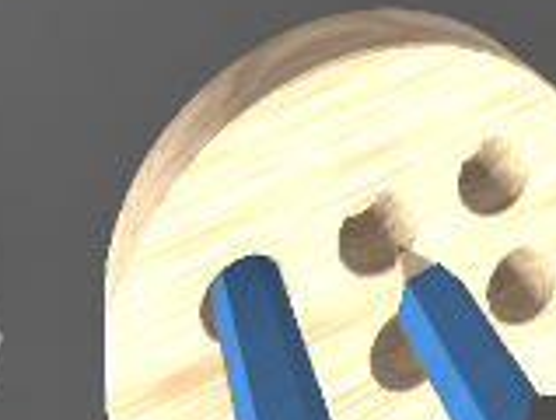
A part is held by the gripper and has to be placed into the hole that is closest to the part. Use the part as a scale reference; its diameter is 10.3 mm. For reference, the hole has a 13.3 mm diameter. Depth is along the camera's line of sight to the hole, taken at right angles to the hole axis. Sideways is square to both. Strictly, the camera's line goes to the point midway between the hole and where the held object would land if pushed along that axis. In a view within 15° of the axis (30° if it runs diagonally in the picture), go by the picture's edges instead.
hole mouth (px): x=380, y=234
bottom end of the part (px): x=400, y=248
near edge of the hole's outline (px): x=361, y=202
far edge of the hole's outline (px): x=399, y=265
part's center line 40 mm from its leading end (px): x=484, y=390
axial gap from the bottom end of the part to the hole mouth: 2.3 mm
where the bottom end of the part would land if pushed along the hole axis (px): x=396, y=242
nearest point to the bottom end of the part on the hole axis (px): x=384, y=240

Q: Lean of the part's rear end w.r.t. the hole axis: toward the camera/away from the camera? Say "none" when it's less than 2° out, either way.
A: none

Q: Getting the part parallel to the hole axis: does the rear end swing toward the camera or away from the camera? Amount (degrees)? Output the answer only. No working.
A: 0°

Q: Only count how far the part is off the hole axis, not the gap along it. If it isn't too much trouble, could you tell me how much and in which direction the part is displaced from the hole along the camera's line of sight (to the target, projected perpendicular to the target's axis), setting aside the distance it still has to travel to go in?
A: 2.9 mm away from the camera

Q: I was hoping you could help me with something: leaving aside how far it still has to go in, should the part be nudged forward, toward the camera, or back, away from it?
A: forward

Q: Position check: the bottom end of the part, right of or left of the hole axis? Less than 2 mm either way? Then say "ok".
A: ok

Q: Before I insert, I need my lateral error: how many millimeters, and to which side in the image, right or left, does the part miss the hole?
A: 1.4 mm, right
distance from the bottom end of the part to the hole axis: 3.3 mm
